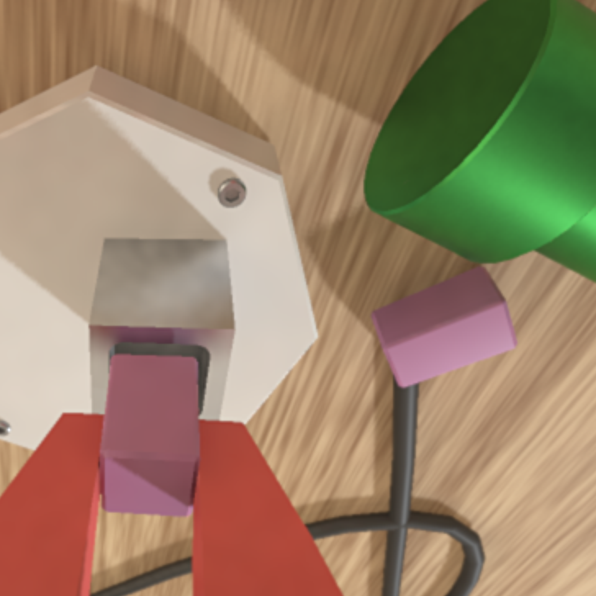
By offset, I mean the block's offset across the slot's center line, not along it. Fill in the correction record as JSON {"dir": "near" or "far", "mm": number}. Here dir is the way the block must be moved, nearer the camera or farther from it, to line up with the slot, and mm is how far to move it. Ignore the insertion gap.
{"dir": "far", "mm": 1}
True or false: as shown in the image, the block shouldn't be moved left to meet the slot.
True
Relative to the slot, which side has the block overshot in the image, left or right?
Left
